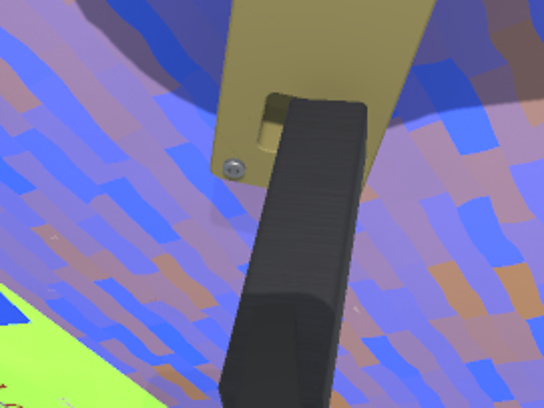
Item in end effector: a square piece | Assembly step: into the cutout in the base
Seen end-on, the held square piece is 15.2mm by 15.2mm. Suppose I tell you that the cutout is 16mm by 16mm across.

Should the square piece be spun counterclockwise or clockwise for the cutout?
Clockwise
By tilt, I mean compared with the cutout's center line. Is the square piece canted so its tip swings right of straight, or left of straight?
Right
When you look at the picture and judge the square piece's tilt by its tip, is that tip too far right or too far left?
The tip is too far right.
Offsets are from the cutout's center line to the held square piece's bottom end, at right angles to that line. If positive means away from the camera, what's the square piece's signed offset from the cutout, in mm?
-5 mm
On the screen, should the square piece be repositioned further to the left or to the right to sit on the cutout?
It should be repositioned further to the left.
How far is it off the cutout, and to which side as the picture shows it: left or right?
6 mm to the right
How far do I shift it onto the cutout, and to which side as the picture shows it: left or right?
6 mm to the left
